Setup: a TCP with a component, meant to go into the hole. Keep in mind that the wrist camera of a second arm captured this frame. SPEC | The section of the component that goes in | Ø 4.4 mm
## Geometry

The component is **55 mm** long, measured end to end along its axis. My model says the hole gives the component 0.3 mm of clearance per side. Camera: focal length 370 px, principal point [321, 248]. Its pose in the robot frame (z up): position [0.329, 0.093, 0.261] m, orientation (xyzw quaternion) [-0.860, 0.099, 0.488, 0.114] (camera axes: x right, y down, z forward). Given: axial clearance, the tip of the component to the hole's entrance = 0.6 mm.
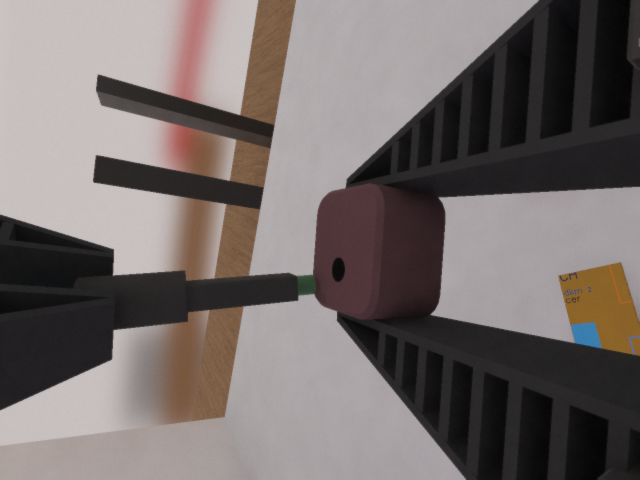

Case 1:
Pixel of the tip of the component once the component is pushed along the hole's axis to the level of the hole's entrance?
[315, 284]

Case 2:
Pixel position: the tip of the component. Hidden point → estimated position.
[312, 284]

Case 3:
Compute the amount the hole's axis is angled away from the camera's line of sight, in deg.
58

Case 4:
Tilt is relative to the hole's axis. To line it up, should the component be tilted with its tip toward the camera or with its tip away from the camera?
Tilt it 10° with its tip away from the camera.

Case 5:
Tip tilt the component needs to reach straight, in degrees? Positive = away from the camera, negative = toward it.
+10°

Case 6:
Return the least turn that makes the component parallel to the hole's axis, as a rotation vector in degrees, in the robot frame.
[-4, 11, 0]

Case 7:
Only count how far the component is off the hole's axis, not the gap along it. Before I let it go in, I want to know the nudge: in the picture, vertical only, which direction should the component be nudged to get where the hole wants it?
Up

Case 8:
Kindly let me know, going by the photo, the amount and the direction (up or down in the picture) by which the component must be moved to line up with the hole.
Up, 3.3 mm

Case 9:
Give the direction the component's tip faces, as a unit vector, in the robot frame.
[0.22, 0.09, -0.97]

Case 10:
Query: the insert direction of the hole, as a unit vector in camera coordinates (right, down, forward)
[0.87, 0.06, 0.48]

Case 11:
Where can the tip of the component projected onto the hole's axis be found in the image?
[335, 269]

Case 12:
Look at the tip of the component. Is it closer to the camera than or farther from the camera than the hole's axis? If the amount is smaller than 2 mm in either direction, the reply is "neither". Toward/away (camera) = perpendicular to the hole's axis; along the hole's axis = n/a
Farther

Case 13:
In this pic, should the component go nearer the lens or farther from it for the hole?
Nearer

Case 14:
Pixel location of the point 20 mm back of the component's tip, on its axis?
[221, 292]

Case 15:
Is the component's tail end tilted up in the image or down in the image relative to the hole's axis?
Down

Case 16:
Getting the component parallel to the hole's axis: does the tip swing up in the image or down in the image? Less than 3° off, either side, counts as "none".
Down

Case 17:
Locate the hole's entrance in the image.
[338, 269]

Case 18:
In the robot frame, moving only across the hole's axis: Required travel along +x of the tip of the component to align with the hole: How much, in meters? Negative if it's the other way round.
0.0102

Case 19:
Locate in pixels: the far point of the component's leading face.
[310, 283]
